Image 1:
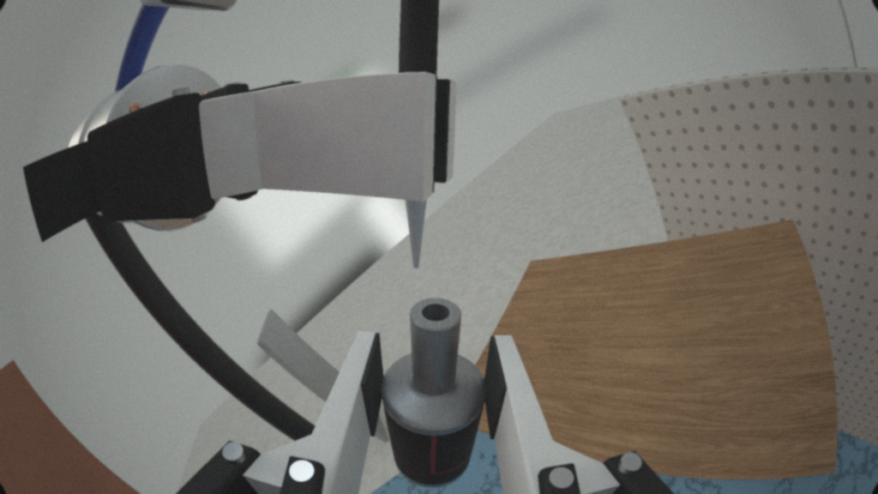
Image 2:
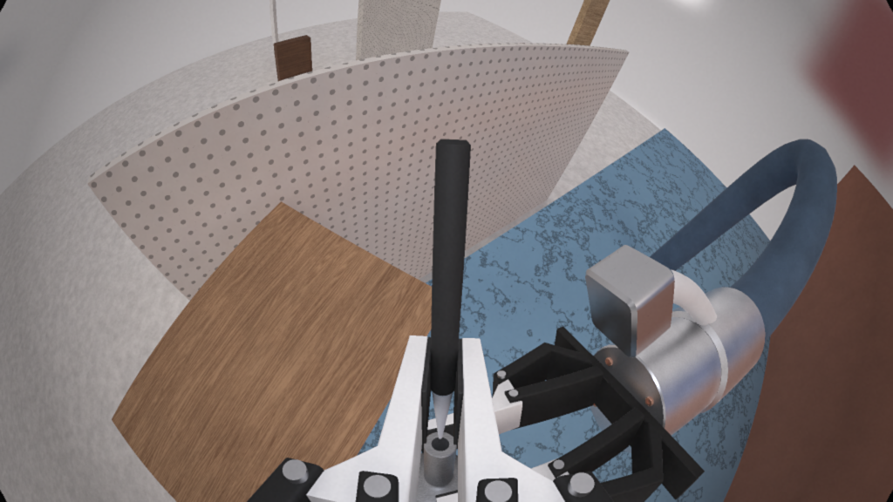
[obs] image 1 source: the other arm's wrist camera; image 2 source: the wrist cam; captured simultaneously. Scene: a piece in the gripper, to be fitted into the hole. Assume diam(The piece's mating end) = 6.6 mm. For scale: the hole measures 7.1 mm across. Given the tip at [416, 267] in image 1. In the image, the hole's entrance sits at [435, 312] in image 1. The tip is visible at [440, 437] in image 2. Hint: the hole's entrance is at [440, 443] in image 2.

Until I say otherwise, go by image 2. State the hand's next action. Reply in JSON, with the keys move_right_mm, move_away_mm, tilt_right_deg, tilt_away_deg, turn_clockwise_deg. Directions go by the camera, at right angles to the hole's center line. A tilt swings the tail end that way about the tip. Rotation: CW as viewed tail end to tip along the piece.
{"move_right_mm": 0.2, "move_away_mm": 5.2, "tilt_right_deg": 0, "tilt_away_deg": 0, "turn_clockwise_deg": 0}
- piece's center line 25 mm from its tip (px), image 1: [416, 160]
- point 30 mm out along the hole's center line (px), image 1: [438, 196]
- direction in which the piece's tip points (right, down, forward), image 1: [-0.03, 0.90, 0.44]
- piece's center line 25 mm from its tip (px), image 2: [442, 391]
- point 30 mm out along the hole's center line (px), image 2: [443, 394]
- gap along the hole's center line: 12 mm
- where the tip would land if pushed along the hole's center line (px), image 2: [439, 454]
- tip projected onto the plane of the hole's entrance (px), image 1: [416, 307]

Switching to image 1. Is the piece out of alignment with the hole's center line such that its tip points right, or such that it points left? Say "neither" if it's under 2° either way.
neither
